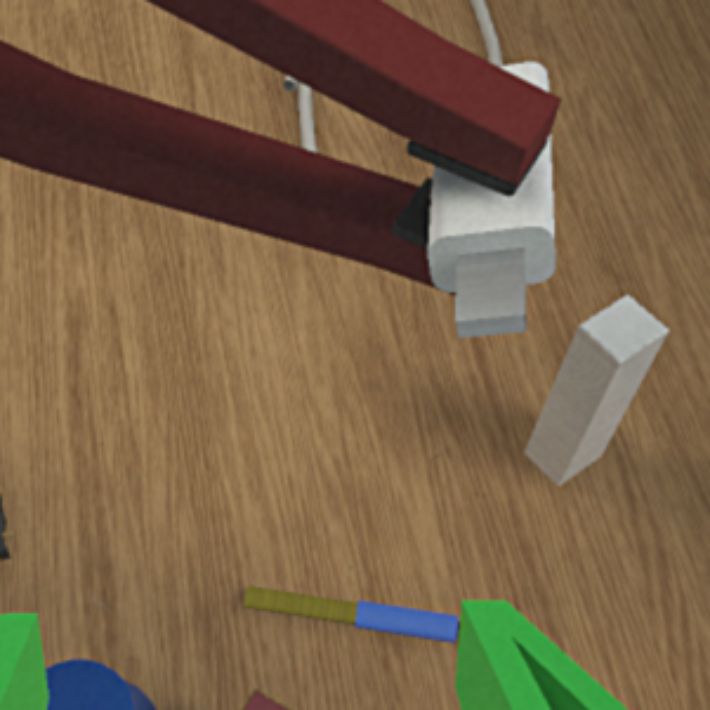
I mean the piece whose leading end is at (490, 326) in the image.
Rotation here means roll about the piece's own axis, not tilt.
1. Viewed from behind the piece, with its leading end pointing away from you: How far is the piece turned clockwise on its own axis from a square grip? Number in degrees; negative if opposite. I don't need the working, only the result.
17

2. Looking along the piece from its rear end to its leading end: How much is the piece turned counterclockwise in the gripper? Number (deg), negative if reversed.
-17

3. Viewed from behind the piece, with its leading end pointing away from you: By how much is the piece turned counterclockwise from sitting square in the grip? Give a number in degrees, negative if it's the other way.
-17

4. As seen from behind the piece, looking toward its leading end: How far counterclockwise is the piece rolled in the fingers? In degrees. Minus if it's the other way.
-17
